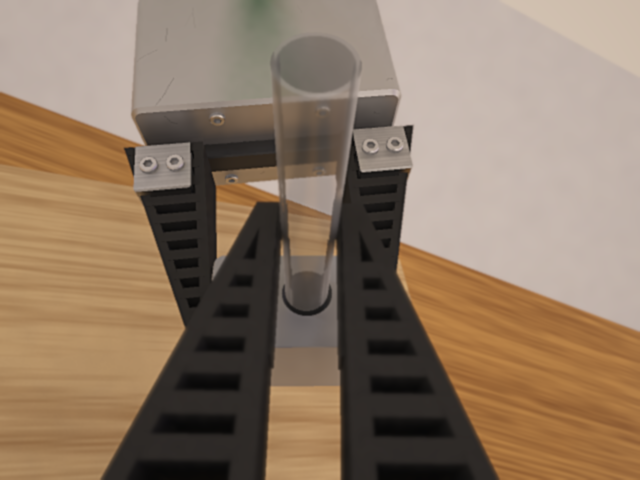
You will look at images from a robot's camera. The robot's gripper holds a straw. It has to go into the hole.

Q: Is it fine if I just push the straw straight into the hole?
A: Not yet. Swing the straw's tail end 6 deg away from the camera, pivoting on its leading end. Then guide it straight in.
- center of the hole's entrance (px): (307, 292)
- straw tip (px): (306, 290)
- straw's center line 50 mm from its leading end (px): (311, 177)
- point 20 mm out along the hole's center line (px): (307, 251)
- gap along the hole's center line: 1.5 mm
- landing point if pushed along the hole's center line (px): (306, 293)
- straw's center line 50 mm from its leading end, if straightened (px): (309, 152)
